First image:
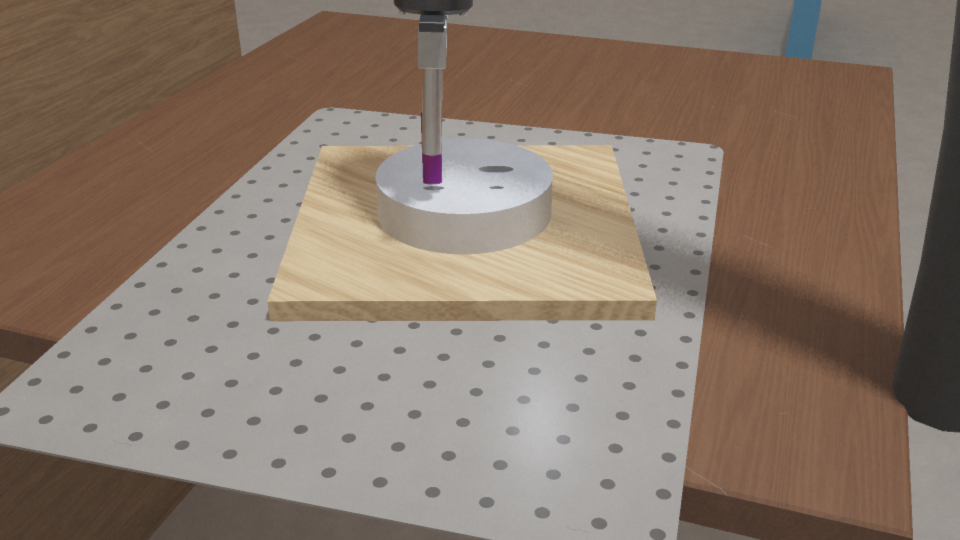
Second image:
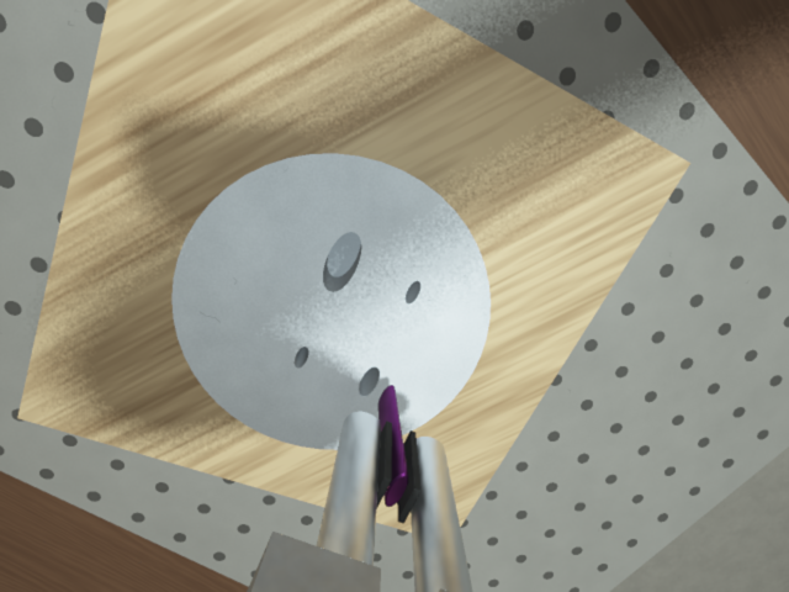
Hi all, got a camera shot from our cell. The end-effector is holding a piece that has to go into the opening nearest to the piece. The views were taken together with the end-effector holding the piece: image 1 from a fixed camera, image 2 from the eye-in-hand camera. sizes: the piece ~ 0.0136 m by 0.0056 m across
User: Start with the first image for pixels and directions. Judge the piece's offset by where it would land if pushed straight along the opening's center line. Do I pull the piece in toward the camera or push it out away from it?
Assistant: Push it out away from the camera, 7.8 mm.
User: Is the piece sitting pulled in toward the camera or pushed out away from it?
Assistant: Pulled in toward the camera, 7.8 mm.
